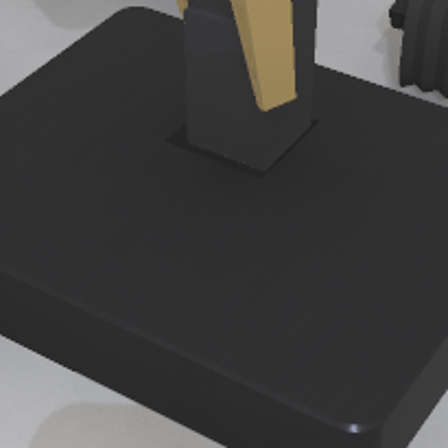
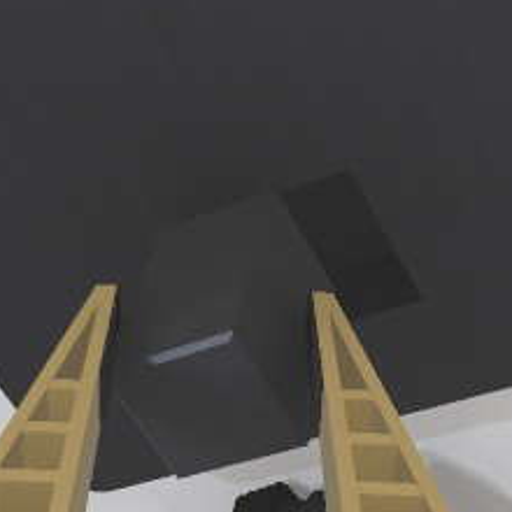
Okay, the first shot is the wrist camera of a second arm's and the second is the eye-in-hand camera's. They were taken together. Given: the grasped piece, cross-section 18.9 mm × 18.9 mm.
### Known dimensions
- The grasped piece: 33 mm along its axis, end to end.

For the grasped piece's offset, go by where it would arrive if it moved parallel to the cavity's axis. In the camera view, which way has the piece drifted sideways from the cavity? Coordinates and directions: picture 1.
To the right
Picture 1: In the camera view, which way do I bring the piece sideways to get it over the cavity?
To the left
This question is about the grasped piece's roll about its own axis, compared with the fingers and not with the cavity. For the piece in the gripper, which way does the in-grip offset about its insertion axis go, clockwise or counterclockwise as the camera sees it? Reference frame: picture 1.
counterclockwise
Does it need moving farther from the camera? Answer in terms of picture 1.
Yes.
